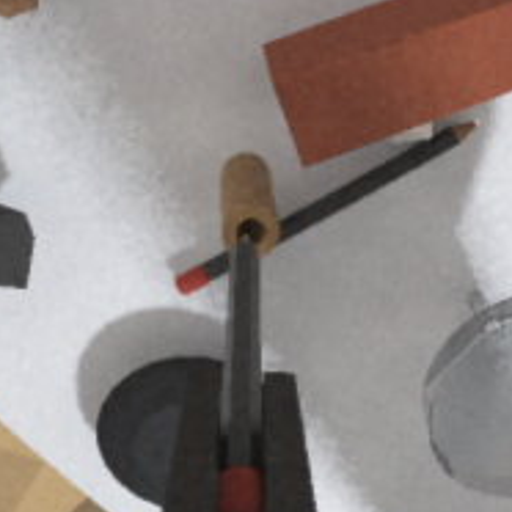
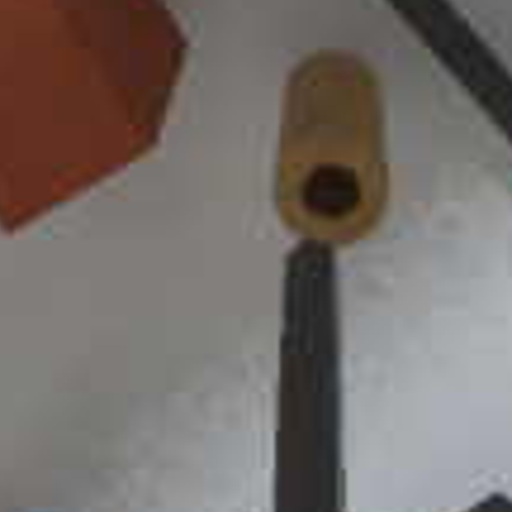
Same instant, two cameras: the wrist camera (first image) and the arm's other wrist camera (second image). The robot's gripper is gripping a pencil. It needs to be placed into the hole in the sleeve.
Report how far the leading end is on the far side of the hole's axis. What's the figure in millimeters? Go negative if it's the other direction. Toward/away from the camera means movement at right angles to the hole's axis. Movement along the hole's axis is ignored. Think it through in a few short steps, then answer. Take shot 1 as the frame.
Shot 1: leading end at x=245, y=236, hole at x=250, y=233
Shot 2: leading end at x=312, y=233, hole at x=331, y=193
Let g be the gap along the axis, d the offset away from shot 1's camera, and s the offset to the right in shot 1
s ≈ -1.6 mm
In shot 1 it looks 0.8 mm out along the axis: 0.38 g + 0.93 d + 0.01 s = 0.8
In shot 2 it looks 5.2 mm out along the axis: 0.32 g - 0.26 d - 0.91 s = 5.2
Solving: g = 9.3 mm, d = -2.9 mm
Answer: -2.9
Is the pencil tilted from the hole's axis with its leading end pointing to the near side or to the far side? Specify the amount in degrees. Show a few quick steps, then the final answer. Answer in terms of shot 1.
If it were straight, the pencil would be seen about 22° from end-on
It's seen about 22° from end-on
Its tail end leans 22 - 22 = 0°
Answer: 0°
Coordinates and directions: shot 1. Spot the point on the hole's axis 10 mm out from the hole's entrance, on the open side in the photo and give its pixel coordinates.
x=251, y=247
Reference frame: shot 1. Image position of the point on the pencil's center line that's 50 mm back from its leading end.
x=243, y=327
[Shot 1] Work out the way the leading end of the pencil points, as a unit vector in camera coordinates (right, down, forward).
[-0.03, -0.29, 0.96]
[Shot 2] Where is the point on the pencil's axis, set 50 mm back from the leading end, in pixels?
x=310, y=412
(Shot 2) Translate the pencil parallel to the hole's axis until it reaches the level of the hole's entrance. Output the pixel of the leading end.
x=313, y=209
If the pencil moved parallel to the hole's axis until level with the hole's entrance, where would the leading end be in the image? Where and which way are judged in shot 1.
x=244, y=223
